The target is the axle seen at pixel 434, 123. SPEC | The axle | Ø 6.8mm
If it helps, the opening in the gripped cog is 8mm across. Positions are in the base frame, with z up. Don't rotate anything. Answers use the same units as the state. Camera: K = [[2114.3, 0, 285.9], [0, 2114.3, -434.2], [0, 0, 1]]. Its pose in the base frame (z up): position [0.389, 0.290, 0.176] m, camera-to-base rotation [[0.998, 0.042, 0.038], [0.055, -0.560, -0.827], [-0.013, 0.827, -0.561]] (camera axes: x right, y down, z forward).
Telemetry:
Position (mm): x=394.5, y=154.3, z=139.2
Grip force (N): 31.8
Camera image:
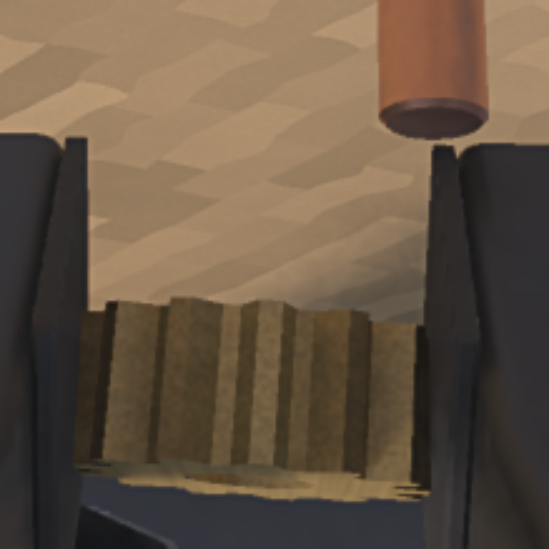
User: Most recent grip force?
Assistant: 31.8 N
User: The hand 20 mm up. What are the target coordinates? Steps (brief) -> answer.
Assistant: Now at x=394.5, y=154.3, z=139.2
Move by x=0.0, y=0.0, z=20.0
x: 394.5 + 0.0 = 394.5
y: 154.3 + 0.0 = 154.3
z: 139.2 + 20.0 = 159.2
=> x=394.5, y=154.3, z=159.2
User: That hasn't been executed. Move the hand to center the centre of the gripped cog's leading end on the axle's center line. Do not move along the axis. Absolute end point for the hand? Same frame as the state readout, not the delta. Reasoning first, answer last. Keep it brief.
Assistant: Now at x=394.5, y=154.3, z=139.2
Move by x=10.0, y=9.3, z=0.0
x: 394.5 + 10.0 = 404.5
y: 154.3 + 9.3 = 163.6
z: 139.2 + 0.0 = 139.2
=> x=404.5, y=163.6, z=139.2
